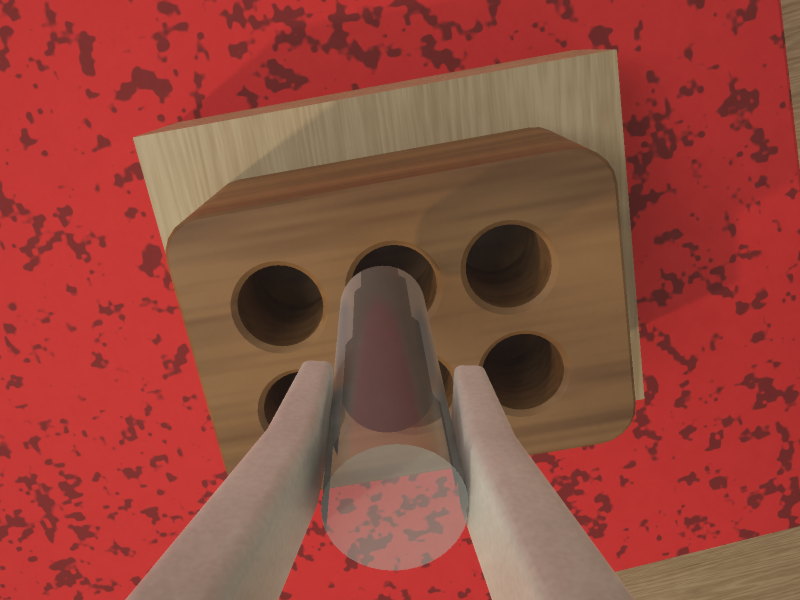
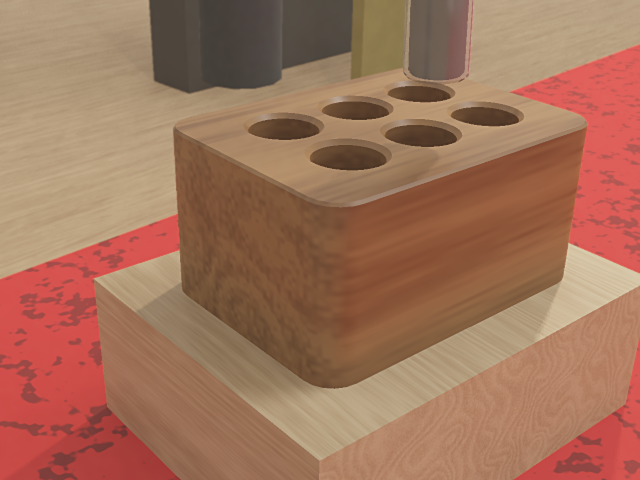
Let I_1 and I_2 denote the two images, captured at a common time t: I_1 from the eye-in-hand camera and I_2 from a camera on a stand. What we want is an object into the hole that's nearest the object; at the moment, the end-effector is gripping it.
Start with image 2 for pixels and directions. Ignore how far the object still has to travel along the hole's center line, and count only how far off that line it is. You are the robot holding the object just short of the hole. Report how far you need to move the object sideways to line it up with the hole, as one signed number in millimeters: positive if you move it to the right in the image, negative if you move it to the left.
-3.1 mm
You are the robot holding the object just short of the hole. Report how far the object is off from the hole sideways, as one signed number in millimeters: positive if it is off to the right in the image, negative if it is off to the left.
+3.1 mm
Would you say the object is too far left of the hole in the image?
No
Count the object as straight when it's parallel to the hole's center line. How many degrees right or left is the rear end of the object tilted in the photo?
2° left.
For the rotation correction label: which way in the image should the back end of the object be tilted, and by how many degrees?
Right, 2°
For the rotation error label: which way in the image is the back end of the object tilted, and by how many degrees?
Left, 2°
